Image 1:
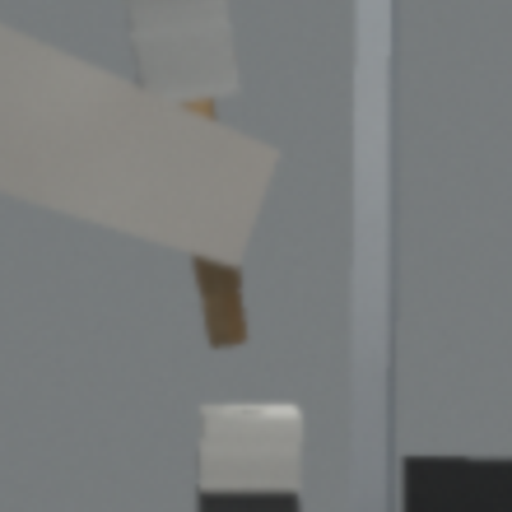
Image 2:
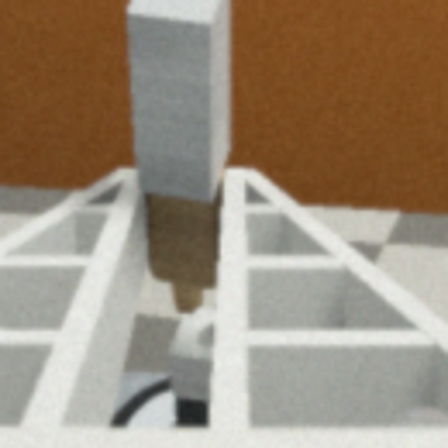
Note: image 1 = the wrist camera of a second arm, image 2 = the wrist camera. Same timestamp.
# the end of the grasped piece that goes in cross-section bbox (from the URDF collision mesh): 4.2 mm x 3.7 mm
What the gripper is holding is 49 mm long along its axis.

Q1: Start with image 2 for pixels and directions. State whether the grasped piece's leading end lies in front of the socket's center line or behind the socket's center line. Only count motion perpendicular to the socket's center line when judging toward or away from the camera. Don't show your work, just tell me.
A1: in front
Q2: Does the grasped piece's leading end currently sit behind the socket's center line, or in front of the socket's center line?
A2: in front
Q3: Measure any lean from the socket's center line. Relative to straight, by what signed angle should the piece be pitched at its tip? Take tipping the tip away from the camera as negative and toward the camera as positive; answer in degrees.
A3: +12.6°
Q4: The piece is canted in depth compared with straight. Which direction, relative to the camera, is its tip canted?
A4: Away from the camera
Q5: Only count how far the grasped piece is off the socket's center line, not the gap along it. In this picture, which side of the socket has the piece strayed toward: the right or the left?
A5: It has strayed toward the left.
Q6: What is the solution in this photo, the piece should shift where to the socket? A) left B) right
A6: B
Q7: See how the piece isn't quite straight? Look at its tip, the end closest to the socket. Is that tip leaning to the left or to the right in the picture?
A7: Left
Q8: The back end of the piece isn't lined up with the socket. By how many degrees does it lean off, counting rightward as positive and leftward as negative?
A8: +3.4°
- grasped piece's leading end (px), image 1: (228, 343)
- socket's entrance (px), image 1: (249, 410)
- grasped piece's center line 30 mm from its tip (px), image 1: (177, 30)
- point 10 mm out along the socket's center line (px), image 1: (251, 303)
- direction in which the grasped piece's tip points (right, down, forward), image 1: [0.15, 0.98, 0.12]
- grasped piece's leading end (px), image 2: (187, 303)
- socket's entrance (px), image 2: (213, 333)
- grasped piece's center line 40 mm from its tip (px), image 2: (180, 59)
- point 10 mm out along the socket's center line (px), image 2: (206, 269)
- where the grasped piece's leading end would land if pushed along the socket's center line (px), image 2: (192, 342)
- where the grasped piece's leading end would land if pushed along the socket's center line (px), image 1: (227, 407)
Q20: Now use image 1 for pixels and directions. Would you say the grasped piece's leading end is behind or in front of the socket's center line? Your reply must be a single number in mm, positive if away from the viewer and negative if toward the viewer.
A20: 2.2
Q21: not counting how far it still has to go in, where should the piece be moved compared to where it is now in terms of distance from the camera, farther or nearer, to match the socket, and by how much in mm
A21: nearer, 2.2 mm
